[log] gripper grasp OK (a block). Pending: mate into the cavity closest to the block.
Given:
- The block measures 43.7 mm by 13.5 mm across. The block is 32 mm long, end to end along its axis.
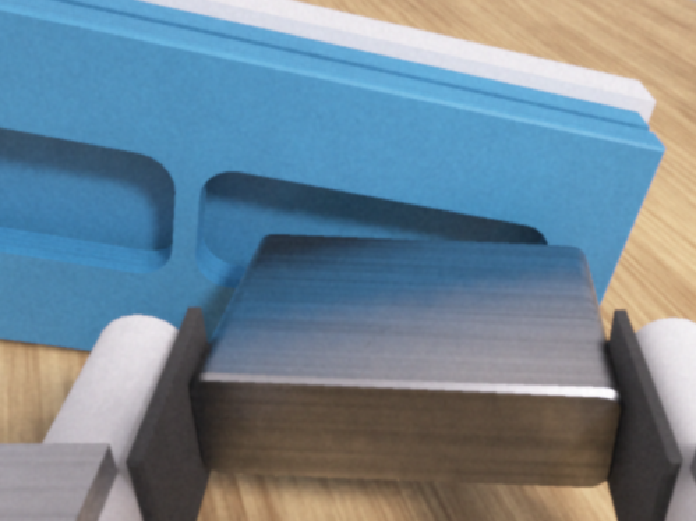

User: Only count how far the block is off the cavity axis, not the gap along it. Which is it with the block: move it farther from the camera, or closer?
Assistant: Move it closer to the camera, 1.3 mm.
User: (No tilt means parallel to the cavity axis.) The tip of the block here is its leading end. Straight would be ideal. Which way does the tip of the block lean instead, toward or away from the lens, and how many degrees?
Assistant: Away from the lens, 3°
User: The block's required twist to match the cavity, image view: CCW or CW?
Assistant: CW
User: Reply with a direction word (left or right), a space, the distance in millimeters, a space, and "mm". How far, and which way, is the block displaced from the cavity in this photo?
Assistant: right 6.3 mm
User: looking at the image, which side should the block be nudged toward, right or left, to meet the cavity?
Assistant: left
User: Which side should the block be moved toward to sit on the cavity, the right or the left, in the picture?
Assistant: left
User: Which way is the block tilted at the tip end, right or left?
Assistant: Right
